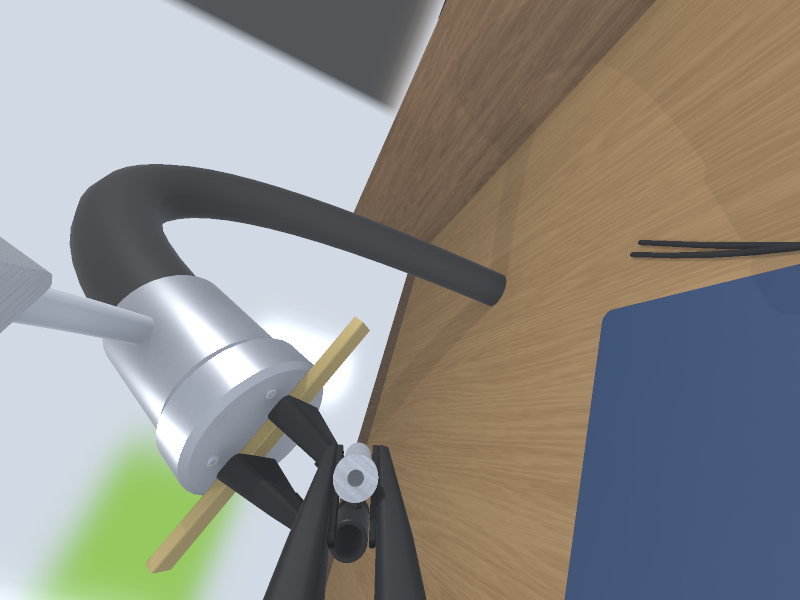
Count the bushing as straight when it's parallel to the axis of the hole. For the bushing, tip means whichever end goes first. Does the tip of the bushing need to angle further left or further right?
Further right
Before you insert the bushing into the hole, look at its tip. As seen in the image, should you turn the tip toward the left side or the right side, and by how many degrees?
The right side, 2 degrees
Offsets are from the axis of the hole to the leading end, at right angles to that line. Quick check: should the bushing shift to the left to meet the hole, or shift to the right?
It should shift to the left.
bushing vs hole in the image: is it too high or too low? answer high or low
high
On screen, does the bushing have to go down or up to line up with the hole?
Down
